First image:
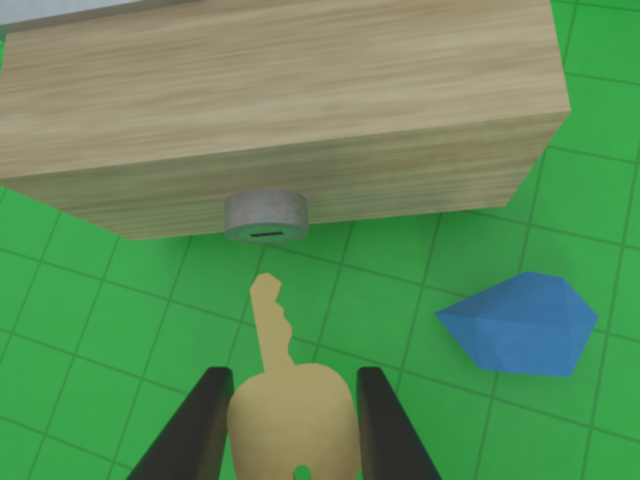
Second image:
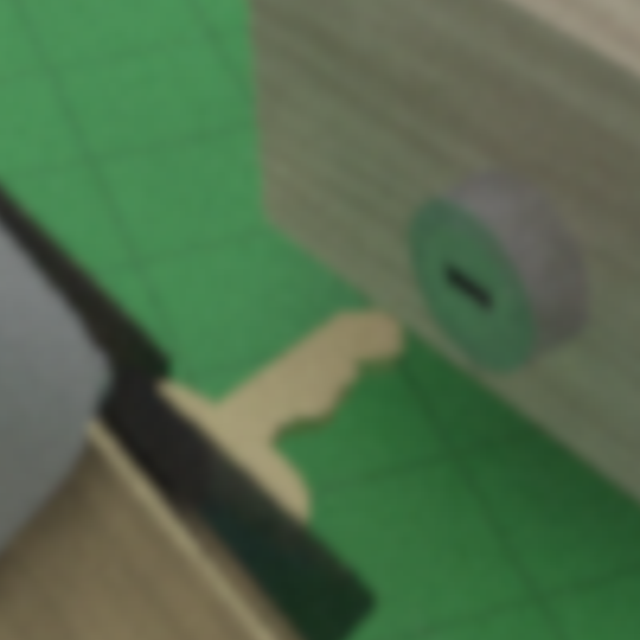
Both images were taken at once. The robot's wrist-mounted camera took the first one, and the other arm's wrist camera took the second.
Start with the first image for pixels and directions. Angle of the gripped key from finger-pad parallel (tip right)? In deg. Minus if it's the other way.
-13

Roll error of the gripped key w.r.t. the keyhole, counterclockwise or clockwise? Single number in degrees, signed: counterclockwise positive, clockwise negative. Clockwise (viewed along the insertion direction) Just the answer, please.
-10

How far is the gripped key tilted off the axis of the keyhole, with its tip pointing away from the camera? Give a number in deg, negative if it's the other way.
3

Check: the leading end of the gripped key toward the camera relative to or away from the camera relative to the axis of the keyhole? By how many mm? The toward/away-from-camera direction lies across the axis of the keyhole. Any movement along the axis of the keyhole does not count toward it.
Away, 1.0 mm

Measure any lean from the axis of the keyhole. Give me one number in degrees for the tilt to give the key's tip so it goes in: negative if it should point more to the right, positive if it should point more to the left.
-10°

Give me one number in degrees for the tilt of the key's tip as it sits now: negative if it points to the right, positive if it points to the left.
+10°

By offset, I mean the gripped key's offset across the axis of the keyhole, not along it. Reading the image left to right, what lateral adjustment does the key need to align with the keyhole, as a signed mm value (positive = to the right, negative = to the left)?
+0.9 mm

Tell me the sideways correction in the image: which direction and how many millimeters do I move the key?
Right, 0.9 mm
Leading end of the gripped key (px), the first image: (264, 274)
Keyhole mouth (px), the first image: (266, 234)
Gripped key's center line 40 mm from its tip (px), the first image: (298, 453)
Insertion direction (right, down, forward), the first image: [-0.05, -0.97, 0.24]
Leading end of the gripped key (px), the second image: (390, 326)
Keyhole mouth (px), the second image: (469, 287)
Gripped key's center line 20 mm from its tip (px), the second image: (255, 428)
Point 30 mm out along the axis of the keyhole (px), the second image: (235, 413)
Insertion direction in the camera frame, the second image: [0.75, -0.40, 0.53]
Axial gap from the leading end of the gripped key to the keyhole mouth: 9.7 mm
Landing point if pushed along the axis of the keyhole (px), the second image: (462, 287)
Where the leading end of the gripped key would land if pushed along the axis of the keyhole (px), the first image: (263, 235)
